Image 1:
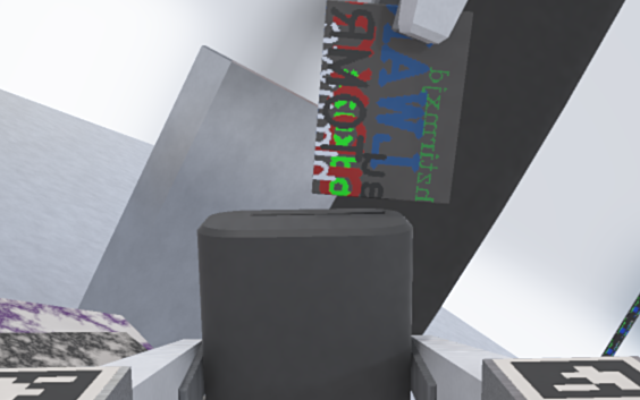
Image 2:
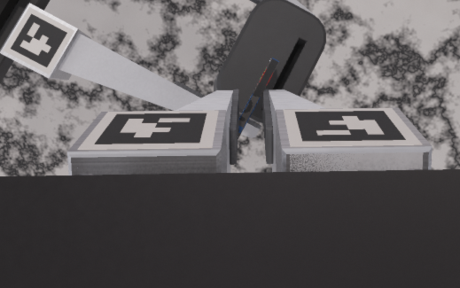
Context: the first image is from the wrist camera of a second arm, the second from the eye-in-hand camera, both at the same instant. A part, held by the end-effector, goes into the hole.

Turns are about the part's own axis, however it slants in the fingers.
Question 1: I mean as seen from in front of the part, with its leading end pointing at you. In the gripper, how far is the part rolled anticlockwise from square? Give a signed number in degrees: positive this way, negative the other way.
29

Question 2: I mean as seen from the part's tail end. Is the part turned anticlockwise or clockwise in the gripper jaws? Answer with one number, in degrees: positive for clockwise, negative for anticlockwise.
29

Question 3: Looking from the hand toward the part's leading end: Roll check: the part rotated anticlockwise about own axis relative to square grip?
no

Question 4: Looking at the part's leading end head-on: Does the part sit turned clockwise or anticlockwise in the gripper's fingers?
anticlockwise
